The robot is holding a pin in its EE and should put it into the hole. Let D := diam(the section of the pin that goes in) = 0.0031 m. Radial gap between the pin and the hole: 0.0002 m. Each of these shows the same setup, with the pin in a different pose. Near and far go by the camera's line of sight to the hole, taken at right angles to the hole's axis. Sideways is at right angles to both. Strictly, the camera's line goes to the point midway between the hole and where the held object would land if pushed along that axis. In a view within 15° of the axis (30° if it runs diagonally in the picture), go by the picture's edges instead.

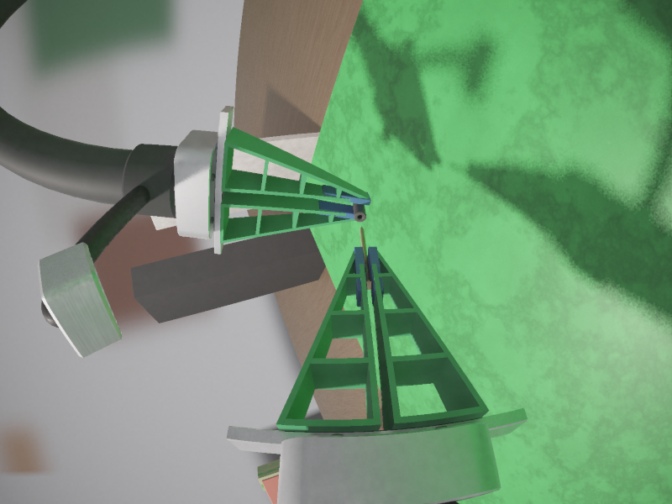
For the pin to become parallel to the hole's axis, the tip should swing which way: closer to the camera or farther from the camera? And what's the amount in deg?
0°
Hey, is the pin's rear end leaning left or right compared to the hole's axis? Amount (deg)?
0°
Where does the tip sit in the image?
(361, 226)
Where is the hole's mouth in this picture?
(360, 217)
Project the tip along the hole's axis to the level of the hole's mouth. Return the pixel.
(360, 217)
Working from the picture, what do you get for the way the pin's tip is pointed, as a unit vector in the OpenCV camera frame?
[0.00, -0.64, 0.77]
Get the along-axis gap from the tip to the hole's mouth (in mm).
11.2

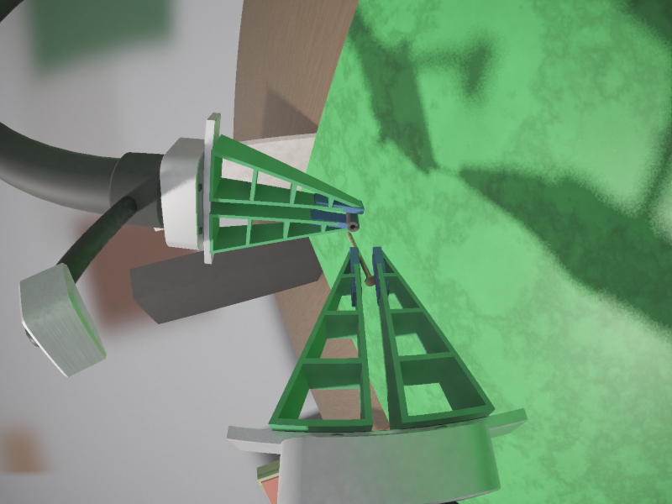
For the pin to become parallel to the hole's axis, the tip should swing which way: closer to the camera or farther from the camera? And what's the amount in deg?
5° closer
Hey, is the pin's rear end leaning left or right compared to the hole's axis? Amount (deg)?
12° right
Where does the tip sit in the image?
(347, 231)
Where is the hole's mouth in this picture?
(353, 227)
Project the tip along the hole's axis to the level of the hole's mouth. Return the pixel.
(347, 229)
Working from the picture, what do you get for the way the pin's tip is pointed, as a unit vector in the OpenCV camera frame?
[-0.19, -0.54, 0.82]
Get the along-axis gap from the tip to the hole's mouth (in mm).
1.9

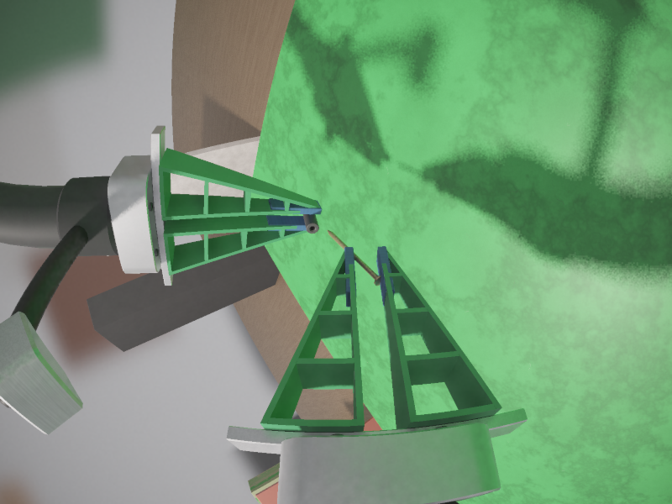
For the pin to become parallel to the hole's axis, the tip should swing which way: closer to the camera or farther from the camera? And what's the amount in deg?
5° farther
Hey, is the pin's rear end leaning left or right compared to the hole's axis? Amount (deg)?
20° right
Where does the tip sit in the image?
(327, 230)
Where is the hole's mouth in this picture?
(312, 228)
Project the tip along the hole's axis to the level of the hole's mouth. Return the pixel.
(326, 227)
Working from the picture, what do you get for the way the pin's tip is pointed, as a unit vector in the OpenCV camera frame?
[-0.54, -0.55, 0.64]
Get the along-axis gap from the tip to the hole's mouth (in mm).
2.6

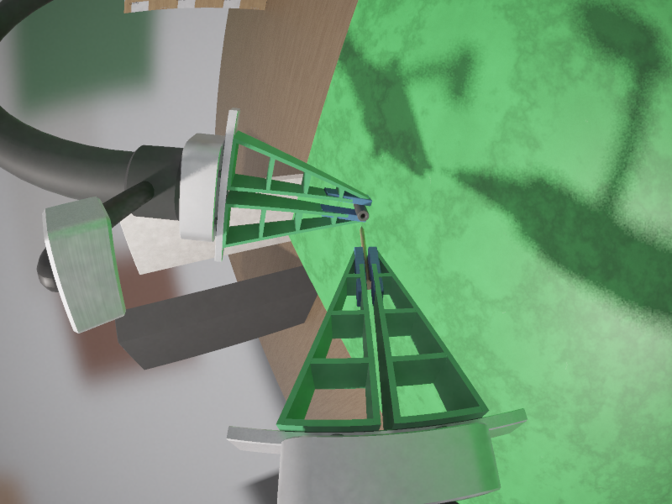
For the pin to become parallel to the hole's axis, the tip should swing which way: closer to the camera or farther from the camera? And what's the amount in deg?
6° farther
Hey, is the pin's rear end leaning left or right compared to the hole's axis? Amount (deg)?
7° left
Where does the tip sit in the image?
(361, 226)
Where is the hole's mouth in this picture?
(363, 216)
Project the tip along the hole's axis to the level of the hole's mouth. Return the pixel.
(358, 217)
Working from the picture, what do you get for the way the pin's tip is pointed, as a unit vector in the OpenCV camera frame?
[0.00, -0.64, 0.77]
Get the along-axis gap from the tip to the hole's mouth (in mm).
14.9

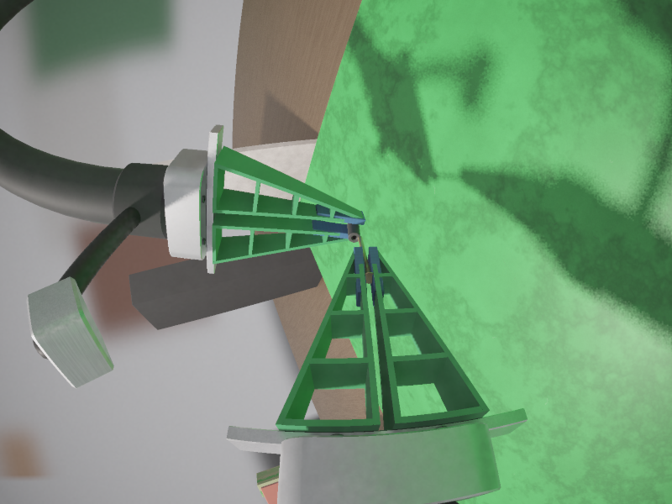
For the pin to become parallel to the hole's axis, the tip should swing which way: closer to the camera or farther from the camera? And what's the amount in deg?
11° closer
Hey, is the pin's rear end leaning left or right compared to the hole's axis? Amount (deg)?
3° right
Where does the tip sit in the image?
(359, 235)
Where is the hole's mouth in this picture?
(354, 238)
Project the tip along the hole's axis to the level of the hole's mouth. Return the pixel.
(359, 234)
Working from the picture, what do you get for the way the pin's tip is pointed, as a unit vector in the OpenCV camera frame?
[-0.03, -0.46, 0.89]
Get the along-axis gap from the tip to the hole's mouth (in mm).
0.2

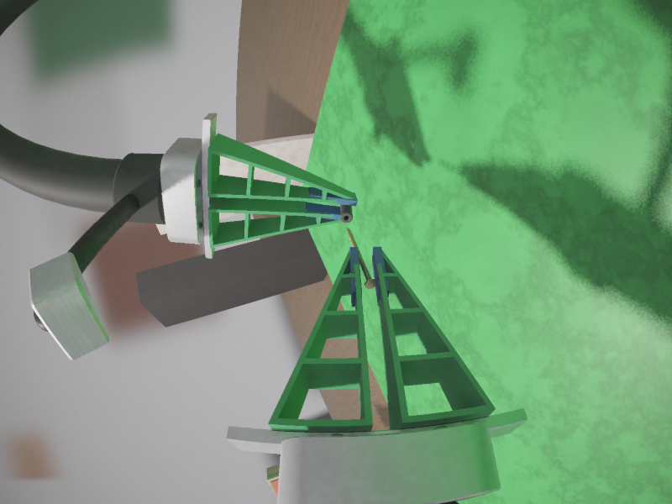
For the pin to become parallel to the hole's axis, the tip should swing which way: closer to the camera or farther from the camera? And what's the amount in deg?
0°
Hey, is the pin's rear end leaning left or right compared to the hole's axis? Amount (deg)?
12° right
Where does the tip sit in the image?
(347, 227)
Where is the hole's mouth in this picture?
(346, 218)
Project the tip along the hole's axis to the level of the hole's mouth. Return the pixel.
(346, 218)
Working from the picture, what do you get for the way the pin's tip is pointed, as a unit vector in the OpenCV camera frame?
[-0.20, -0.61, 0.76]
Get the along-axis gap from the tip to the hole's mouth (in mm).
11.3

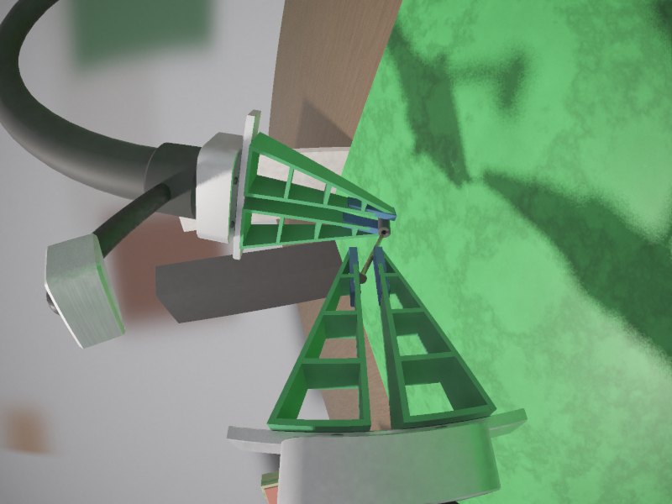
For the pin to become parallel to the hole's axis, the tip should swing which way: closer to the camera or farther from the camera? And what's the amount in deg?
8° closer
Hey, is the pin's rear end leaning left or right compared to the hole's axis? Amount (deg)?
13° left
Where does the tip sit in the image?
(382, 234)
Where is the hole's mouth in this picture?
(384, 232)
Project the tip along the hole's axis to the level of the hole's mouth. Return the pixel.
(382, 233)
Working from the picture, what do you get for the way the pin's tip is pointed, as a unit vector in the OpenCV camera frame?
[0.34, -0.48, 0.81]
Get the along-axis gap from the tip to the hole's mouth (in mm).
0.2
